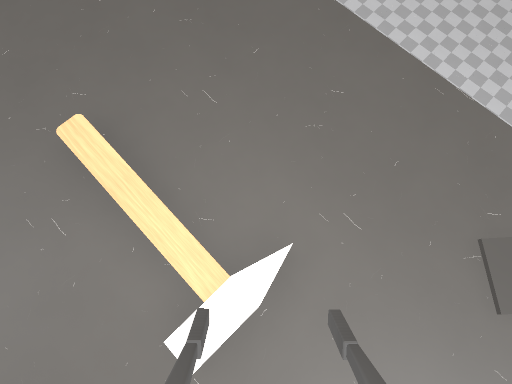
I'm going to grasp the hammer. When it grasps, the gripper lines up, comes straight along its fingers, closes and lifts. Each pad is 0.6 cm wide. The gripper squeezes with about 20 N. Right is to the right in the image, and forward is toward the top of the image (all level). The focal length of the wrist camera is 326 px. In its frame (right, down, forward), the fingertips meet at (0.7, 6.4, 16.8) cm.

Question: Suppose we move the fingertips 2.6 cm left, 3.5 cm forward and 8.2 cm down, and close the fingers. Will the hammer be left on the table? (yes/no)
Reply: yes

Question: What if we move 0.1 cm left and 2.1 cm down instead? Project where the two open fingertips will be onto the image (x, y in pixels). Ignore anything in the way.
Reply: (211, 313) and (317, 314)

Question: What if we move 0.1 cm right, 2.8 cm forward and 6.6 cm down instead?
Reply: (222, 268) and (305, 269)

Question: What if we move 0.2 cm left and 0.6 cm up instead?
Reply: (204, 316) and (327, 318)

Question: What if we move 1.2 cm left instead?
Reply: (185, 316) and (303, 317)

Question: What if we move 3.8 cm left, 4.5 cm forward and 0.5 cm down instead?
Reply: (146, 230) and (254, 231)

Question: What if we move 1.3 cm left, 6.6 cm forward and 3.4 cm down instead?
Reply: (199, 207) and (290, 208)

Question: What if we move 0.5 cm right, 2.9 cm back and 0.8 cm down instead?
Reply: (217, 376) and (336, 377)
